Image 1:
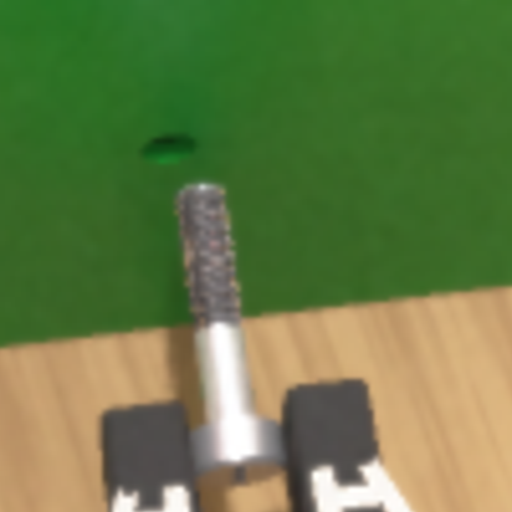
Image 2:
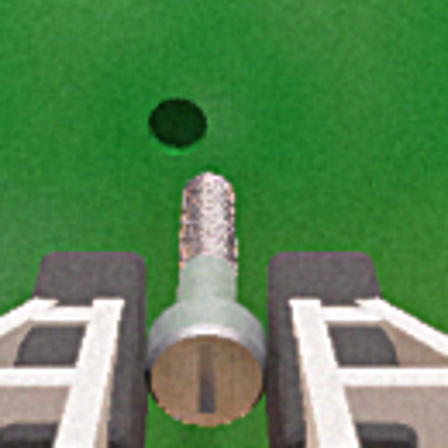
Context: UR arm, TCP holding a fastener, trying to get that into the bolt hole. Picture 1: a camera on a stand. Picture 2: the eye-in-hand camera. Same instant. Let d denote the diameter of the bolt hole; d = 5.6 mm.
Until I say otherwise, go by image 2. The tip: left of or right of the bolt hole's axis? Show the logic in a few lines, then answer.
Tip at (207, 196), bolt hole at (177, 126)
Gap along the axis ≈ 2.0 mm
Pushed straight in, it lands at (207, 188)
Its miss has a component of 31.7 px right
Scale that way ≈ 10.7 px/mm
Offset = 31.7 / 10.7 = 3.0 mm
So: Right
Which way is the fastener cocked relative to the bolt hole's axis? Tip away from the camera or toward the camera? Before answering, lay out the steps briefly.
If it were straight, the fastener would be seen about 21° from end-on
It's seen about 29° from end-on
Its tail end leans 29 - 21 = 8° away from the camera, so its tip points toward the camera
So: Toward
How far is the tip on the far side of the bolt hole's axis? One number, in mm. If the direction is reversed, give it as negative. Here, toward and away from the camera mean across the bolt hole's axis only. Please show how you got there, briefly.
Image 2: tip at (207, 196), bolt hole at (177, 126)
Image 1: tip at (199, 192), bolt hole at (168, 149)
Let g be the gap along the axis, d the offset away from image 2's camera, and s the offset to the right in image 2
s ≈ 3.0 mm
In image 2 it looks 6.3 mm out along the axis: 0.32 g + 0.95 d - 0.03 s = 6.3
In image 1 it looks 4.7 mm out along the axis: 0.89 g + 0.46 d + 0.05 s = 4.7
Solving: g = 2.0 mm, d = 6.1 mm
So: 6.1
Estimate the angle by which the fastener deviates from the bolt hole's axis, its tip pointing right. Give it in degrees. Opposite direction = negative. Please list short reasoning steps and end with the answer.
Tip at (207, 196)
20 mm back along its center line: (207, 314)
If it were straight, that would be at (207, 285)
The difference has a component of 0.1 px right
At about 12.31 px/mm, that's 0.1 / 12.31 = 0.0 mm
Its tail end leans asin(0.0 / 20) = 0° that way
So: 0
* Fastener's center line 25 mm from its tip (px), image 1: (233, 433)
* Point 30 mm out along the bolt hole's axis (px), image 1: (212, 427)
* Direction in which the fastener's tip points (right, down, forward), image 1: [-0.13, -0.93, 0.33]
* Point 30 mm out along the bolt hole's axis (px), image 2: (170, 254)
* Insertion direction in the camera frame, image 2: [0.00, -0.43, 0.90]
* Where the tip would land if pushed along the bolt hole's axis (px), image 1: (196, 175)
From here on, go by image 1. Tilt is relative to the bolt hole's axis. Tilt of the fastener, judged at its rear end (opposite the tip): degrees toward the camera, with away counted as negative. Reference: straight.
-8°
